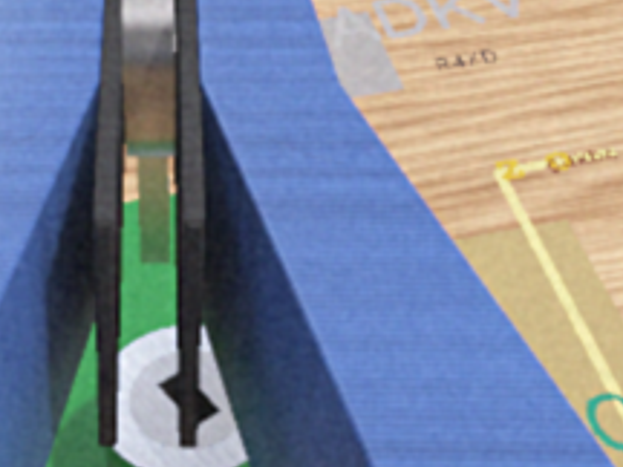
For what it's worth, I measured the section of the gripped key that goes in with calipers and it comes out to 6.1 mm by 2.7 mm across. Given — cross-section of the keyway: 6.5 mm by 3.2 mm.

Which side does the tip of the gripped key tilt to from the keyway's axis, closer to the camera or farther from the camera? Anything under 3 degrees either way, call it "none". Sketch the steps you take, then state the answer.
Tip at (156, 255)
30 mm back along its center line: (149, 32)
If it were straight, that would be at (127, 5)
The difference has a component of 26.4 px closer to the camera
At about 7.56 px/mm, that's 26.4 / 7.56 = 3.5 mm
Its back end leans asin(3.5 / 30) = 7° that way, so its tip points farther from the camera
Answer: farther
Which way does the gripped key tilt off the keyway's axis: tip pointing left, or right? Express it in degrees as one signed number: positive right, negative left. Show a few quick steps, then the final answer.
Tip at (156, 255)
30 mm back along its center line: (149, 32)
If it were straight, that would be at (127, 5)
The difference has a component of 19.2 px right
At about 12.35 px/mm, that's 19.2 / 12.35 = 1.6 mm
Its back end leans asin(1.6 / 30) = 3° that way, so its tip points left
Answer: -3
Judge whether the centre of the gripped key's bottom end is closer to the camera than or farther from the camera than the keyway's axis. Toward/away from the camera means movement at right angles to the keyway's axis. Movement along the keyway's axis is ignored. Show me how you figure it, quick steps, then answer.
Tip at (156, 255), keyway at (188, 398)
Gap along the axis ≈ 17.7 mm
Pushed straight in, it lands at (169, 374)
Its miss has a component of 25.7 px farther from the camera
Scale that way ≈ 8.11 px/mm
Offset = 25.7 / 8.11 = 3.2 mm
Answer: farther
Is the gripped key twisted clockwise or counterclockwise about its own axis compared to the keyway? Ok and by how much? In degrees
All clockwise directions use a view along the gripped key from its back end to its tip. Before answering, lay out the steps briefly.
Across its tip, its midline runs from (141, 256) to (170, 255)
Matched to the keyway, that would run from (144, 263) to (167, 248)
So it's rolled about 36° clockwise
Answer: clockwise, 36 degrees
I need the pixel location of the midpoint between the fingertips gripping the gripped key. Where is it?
(149, 23)
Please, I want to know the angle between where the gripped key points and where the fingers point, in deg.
80 degrees
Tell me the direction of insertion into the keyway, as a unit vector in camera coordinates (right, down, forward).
[0.10, 0.79, 0.60]
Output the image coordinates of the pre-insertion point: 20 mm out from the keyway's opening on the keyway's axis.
(174, 262)
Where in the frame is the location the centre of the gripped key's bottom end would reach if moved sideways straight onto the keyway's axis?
(176, 279)
